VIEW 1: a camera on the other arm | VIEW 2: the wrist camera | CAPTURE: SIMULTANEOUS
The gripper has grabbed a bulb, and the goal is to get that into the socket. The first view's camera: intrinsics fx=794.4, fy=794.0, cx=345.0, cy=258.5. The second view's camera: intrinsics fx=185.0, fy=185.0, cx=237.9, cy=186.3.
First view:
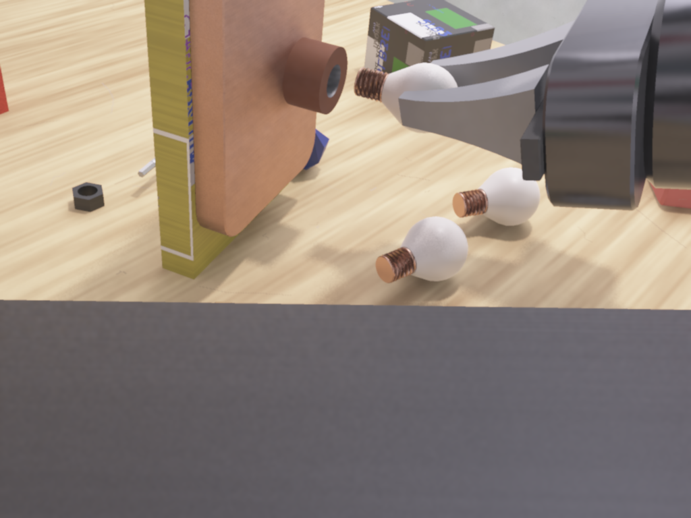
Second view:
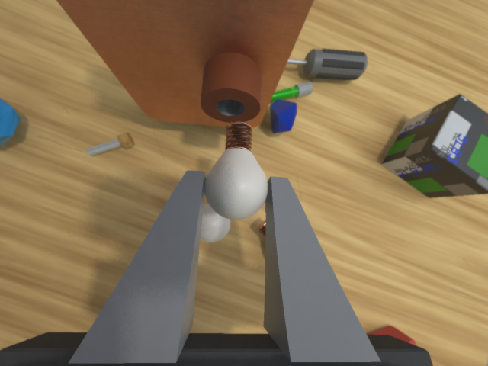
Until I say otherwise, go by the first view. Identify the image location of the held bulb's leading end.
[359, 81]
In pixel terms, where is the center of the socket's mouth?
[333, 81]
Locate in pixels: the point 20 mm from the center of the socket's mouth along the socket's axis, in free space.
[380, 93]
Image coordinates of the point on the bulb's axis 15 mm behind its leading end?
[394, 90]
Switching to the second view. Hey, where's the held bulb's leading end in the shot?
[239, 127]
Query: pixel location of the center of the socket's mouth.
[230, 108]
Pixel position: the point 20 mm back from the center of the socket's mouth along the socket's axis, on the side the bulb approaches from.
[227, 150]
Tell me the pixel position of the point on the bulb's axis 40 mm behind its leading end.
[234, 217]
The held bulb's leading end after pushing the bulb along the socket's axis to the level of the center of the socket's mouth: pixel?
[240, 108]
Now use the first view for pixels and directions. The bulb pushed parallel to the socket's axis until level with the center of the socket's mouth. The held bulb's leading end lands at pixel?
[338, 75]
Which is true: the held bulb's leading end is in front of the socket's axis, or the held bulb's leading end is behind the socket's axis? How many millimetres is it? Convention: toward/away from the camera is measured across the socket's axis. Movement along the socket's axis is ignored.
Behind, 3.7 mm
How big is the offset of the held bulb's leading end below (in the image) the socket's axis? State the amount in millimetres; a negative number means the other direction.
-2.6
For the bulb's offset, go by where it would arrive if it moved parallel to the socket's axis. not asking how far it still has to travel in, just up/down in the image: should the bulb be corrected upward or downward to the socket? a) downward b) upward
a
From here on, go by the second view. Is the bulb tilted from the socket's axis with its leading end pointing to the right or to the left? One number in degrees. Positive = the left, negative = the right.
0
